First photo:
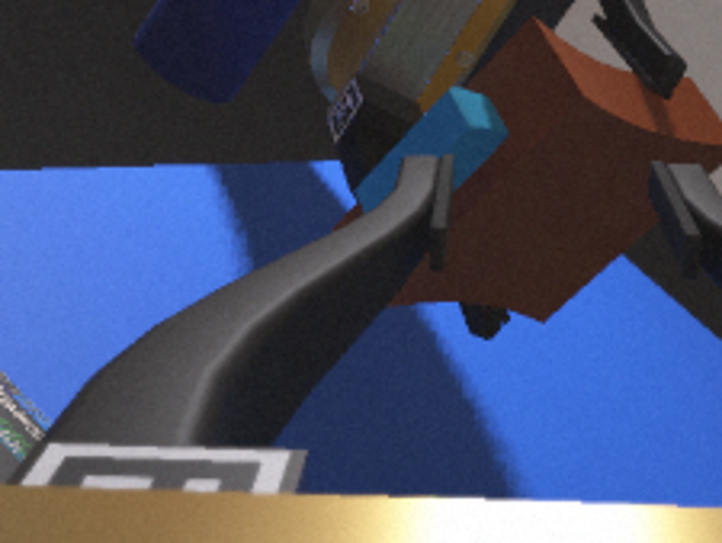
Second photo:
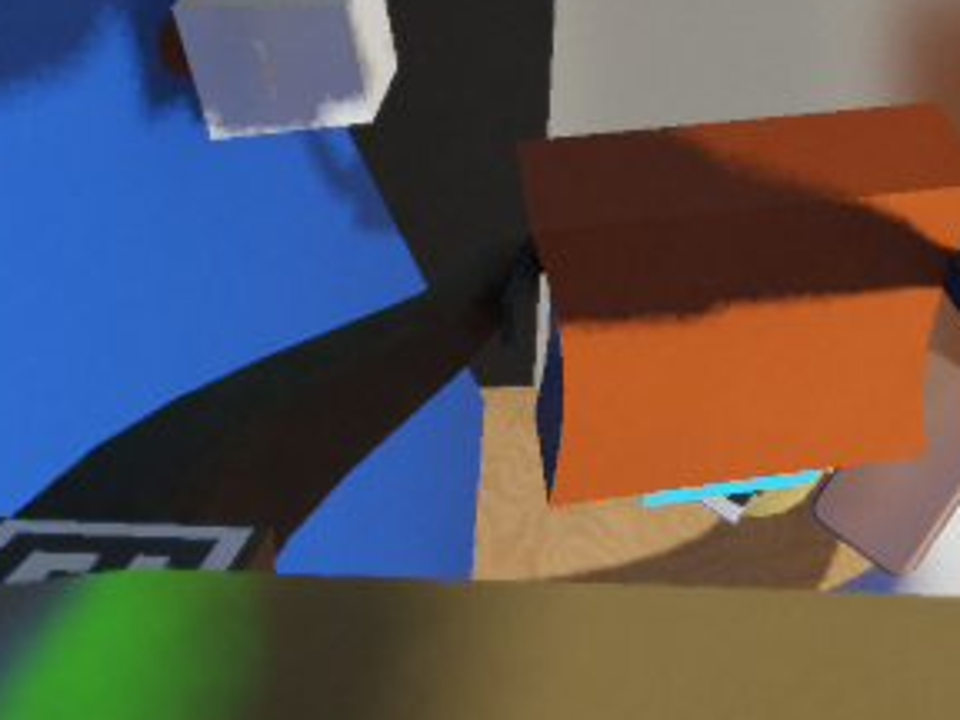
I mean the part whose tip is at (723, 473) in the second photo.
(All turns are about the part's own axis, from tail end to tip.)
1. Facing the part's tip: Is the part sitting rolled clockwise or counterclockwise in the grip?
Clockwise
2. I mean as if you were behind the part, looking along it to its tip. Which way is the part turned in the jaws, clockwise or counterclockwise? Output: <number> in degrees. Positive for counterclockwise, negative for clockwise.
12.2
